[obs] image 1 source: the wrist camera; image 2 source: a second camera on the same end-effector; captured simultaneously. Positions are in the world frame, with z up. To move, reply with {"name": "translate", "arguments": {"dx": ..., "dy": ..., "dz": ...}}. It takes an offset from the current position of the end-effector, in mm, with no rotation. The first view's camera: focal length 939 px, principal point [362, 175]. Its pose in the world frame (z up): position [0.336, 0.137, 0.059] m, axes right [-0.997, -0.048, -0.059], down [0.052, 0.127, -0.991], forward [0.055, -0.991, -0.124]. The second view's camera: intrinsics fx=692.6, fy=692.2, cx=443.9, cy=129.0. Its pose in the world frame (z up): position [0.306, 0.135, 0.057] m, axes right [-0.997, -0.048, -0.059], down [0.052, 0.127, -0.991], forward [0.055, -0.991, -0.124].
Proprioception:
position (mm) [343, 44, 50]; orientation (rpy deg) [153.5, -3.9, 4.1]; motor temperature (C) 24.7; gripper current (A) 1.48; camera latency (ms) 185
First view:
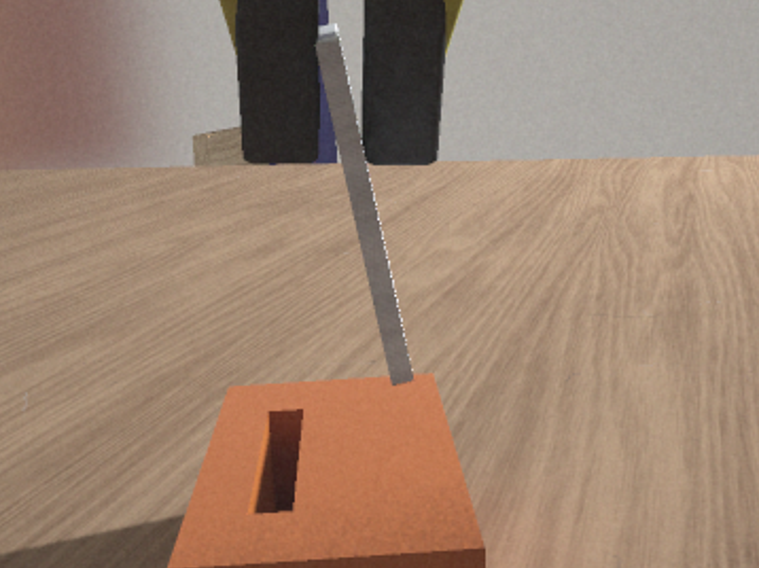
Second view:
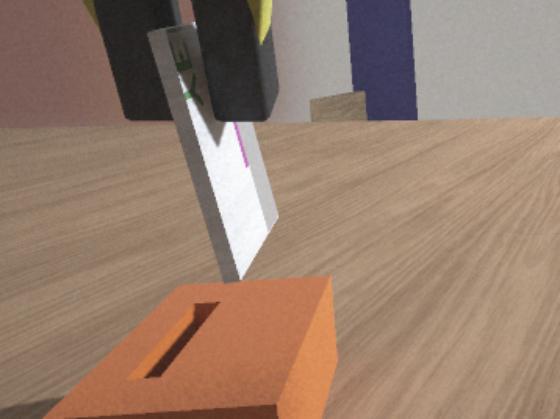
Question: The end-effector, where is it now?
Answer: [343, 44, 50]
